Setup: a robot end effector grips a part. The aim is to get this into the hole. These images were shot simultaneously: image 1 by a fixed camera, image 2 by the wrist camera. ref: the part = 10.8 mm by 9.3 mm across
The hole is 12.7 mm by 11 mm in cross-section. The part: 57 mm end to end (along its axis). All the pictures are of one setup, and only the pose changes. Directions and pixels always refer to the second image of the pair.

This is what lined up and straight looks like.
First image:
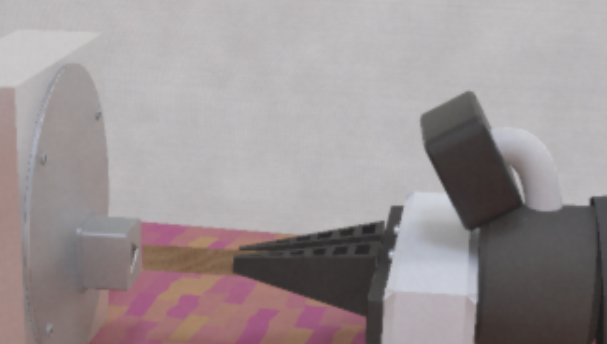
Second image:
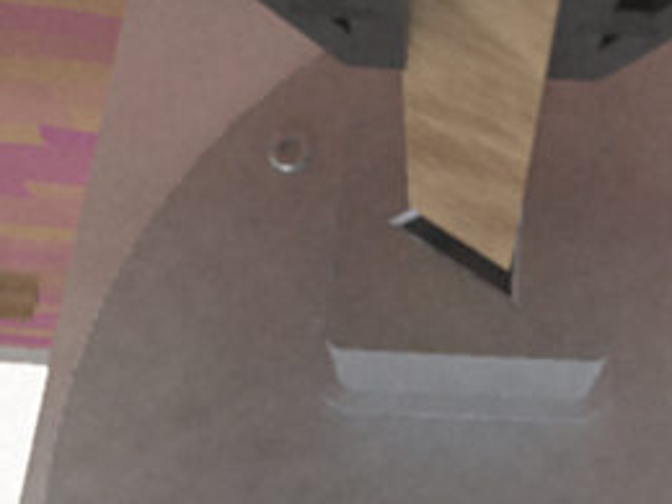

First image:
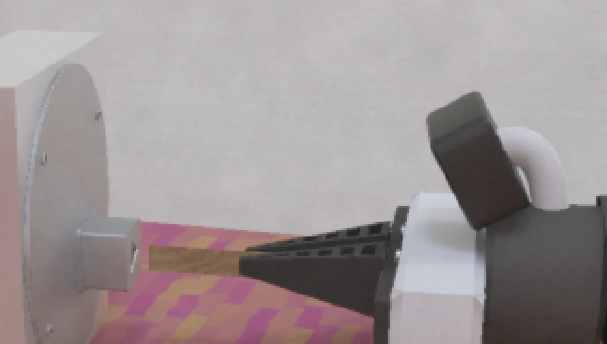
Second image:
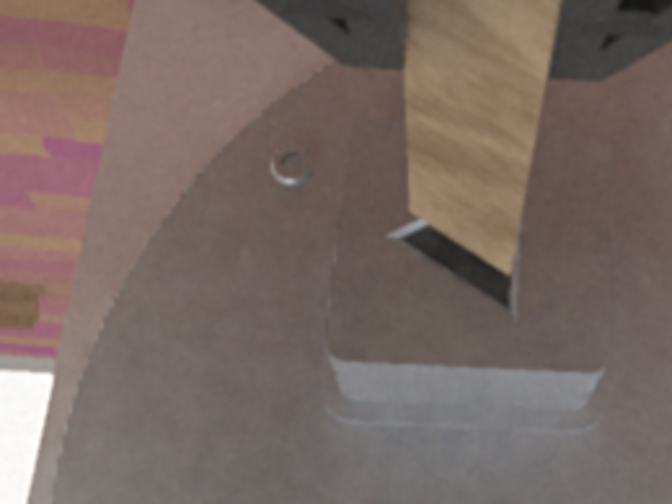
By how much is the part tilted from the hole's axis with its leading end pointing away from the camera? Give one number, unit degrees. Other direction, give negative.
0
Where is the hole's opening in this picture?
x=475, y=240

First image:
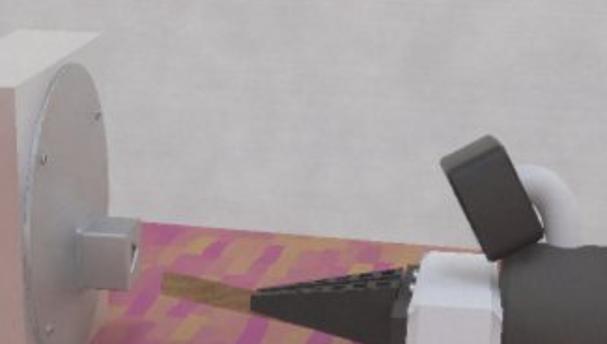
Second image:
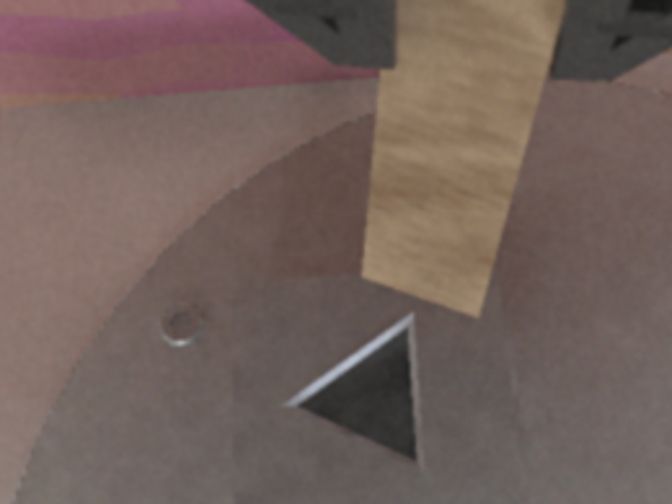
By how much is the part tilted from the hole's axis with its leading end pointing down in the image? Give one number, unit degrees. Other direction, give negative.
+8
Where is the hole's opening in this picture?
x=373, y=395
